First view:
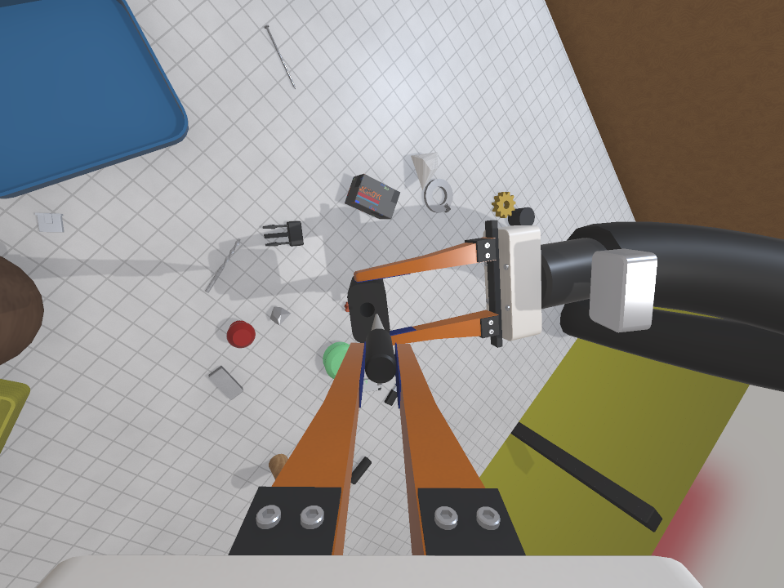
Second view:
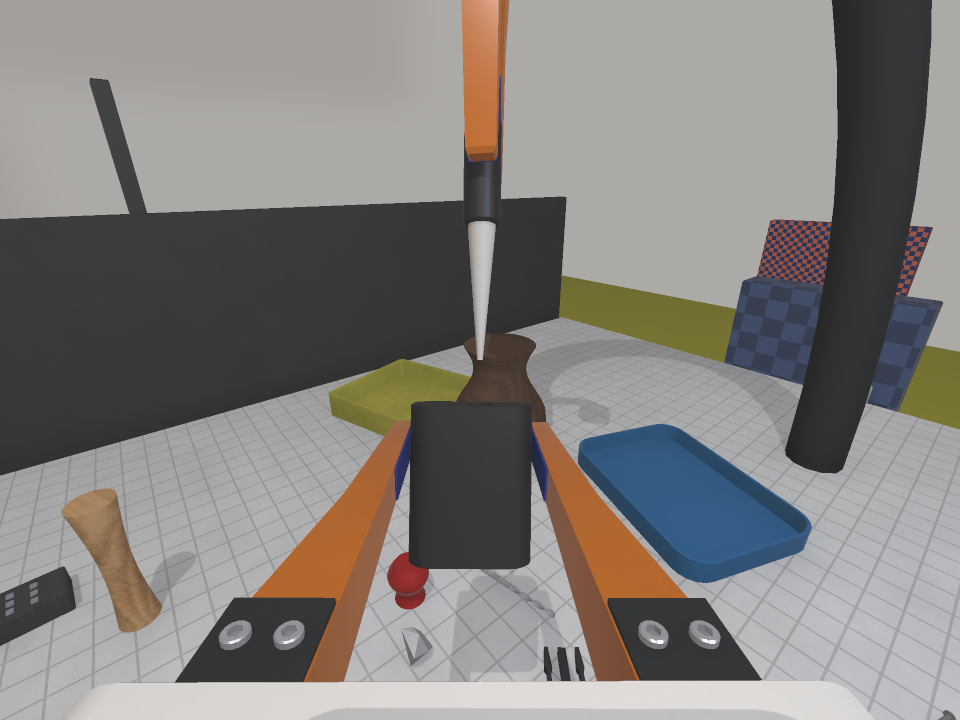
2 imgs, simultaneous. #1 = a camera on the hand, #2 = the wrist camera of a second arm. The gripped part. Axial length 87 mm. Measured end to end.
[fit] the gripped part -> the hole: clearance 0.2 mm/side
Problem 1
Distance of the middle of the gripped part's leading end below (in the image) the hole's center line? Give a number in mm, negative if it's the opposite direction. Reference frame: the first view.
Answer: -0.4

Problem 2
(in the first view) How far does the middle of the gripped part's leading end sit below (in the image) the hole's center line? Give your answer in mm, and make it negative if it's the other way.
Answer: -0.4

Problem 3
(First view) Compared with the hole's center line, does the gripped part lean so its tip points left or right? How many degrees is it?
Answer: 0°

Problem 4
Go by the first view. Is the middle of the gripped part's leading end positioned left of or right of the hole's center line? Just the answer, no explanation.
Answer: Right
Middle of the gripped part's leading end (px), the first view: [376, 315]
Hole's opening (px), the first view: [367, 309]
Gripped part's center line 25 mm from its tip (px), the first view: [377, 326]
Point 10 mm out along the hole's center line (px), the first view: [367, 313]
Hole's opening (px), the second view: [479, 403]
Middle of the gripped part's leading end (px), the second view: [479, 360]
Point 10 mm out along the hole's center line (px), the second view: [480, 377]
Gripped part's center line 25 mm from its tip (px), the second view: [480, 292]
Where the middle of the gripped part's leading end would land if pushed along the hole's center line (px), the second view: [479, 405]
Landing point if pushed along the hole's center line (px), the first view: [376, 309]

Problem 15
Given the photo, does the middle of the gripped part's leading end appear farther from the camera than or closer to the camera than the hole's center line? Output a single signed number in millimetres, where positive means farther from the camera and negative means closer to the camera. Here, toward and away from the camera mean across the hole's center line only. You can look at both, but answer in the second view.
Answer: -6.5
